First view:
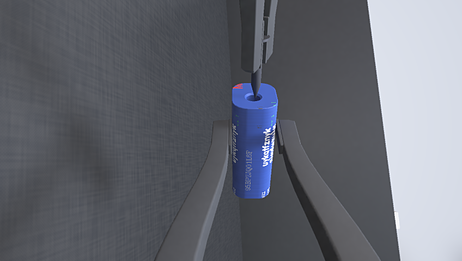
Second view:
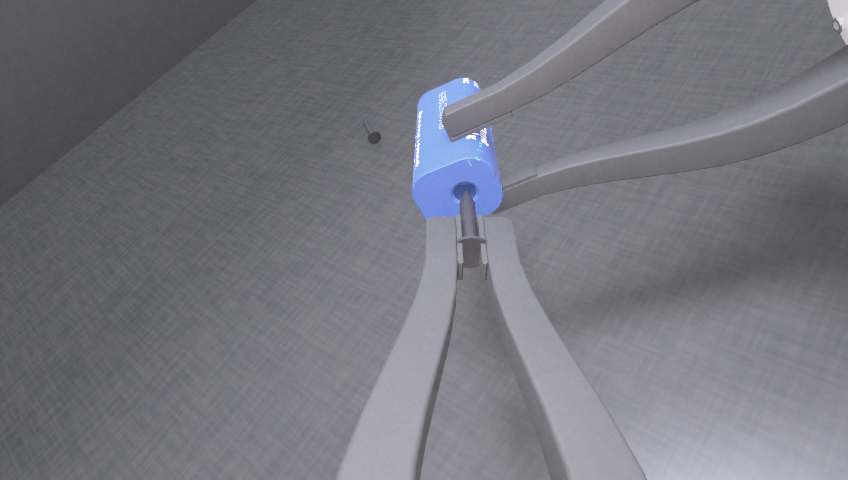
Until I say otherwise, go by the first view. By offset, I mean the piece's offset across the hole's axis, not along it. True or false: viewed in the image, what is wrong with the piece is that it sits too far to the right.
True
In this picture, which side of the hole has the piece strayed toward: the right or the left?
It has strayed toward the right.
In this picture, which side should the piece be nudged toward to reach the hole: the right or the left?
It should be nudged toward the left.
